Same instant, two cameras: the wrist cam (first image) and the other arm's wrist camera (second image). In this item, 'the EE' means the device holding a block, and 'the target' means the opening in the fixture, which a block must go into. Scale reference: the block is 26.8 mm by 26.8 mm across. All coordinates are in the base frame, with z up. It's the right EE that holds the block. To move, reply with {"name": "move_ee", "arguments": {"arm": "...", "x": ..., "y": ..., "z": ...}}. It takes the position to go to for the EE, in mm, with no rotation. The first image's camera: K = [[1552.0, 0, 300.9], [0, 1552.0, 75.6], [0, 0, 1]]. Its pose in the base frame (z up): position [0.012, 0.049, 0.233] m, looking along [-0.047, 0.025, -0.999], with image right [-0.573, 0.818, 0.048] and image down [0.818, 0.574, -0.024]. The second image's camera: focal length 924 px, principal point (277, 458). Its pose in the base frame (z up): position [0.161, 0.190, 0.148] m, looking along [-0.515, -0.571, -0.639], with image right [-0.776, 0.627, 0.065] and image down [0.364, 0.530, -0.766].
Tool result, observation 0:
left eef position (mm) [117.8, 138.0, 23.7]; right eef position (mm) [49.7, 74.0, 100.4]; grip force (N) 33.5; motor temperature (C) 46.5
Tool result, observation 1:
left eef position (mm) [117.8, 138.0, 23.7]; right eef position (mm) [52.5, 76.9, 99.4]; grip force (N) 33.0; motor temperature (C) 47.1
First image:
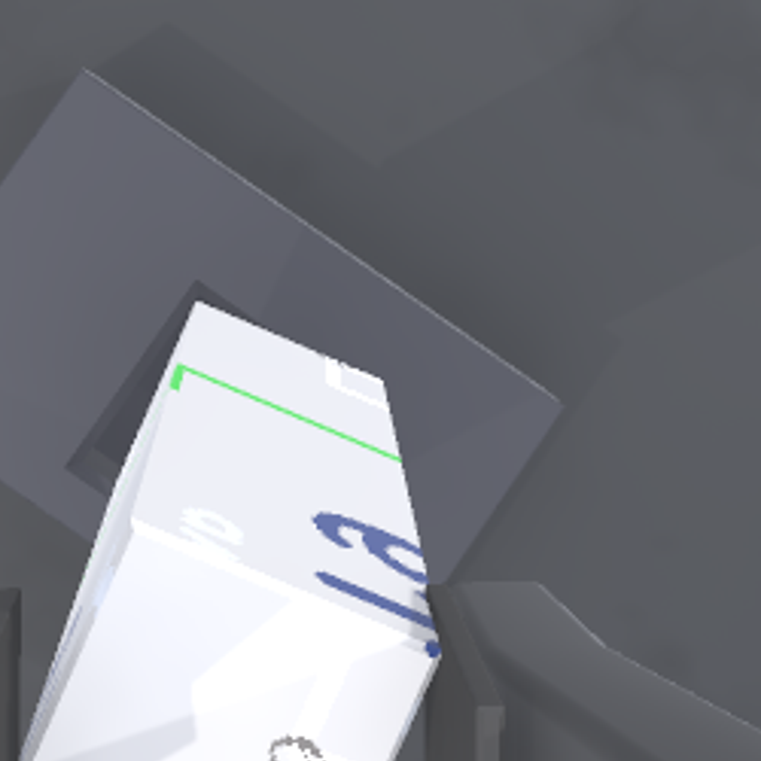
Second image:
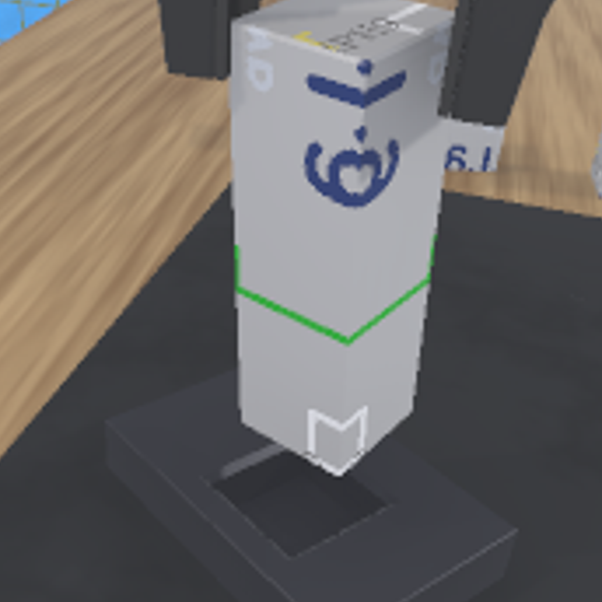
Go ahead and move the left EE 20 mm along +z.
{"name": "move_ee", "arguments": {"arm": "left", "x": 117.8, "y": 138.0, "z": 43.7}}
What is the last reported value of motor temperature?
47.1 C
